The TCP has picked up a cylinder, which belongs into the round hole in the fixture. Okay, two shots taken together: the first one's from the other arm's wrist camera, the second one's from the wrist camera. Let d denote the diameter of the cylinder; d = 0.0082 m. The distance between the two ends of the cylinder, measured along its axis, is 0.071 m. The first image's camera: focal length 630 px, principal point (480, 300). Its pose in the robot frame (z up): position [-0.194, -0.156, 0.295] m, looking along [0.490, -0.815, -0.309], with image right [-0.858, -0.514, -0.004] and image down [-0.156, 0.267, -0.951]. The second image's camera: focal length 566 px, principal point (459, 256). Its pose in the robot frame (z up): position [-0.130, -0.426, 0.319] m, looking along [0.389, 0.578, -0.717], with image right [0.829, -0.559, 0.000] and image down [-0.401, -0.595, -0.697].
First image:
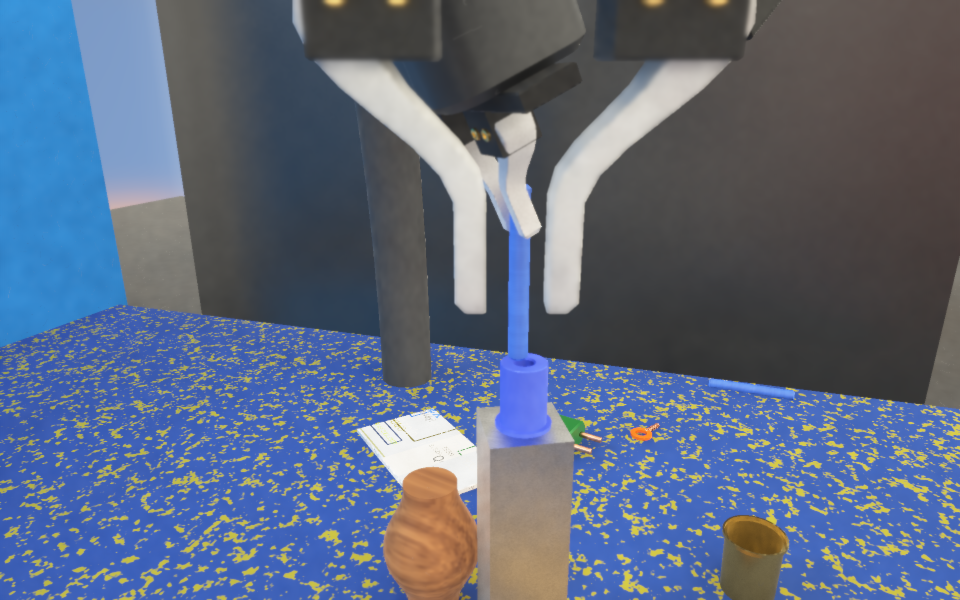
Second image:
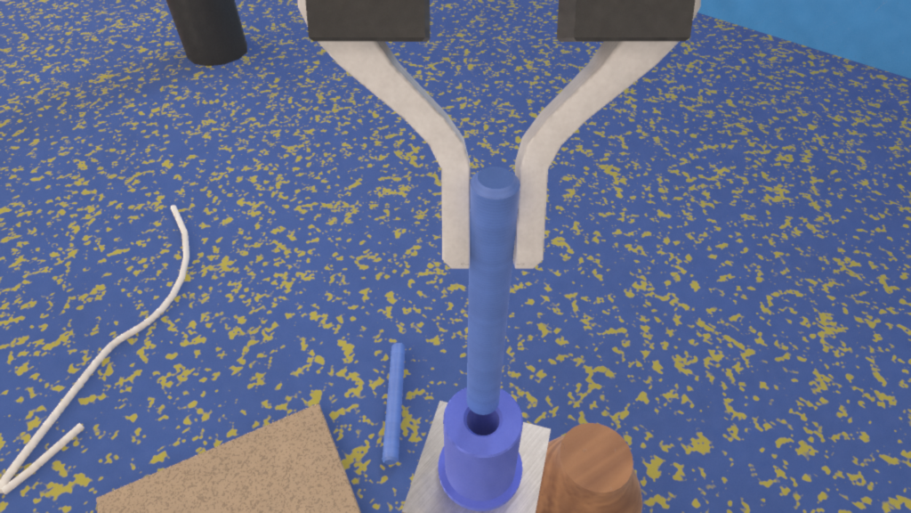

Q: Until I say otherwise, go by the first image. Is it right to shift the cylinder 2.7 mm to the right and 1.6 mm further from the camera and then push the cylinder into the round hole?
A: Yes. It's already straight, so go ahead.
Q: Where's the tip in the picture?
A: (517, 358)
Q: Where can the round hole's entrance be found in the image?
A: (524, 361)
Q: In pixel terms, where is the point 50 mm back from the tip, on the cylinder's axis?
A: (519, 239)
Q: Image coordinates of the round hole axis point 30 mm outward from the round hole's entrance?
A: (525, 293)
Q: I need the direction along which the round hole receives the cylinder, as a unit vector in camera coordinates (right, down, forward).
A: [0.00, 0.95, 0.31]
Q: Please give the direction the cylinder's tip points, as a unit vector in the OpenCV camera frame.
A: [0.00, 0.95, 0.31]
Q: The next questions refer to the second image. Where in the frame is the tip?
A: (482, 402)
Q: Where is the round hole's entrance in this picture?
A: (483, 418)
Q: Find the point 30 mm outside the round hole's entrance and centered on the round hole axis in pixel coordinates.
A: (487, 349)
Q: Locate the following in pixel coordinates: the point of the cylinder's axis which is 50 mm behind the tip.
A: (490, 266)
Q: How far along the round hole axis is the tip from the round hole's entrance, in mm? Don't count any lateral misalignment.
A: 2.4 mm
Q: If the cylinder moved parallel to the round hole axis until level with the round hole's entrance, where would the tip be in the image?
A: (482, 407)
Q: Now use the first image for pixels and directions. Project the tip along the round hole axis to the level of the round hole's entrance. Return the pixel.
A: (517, 363)
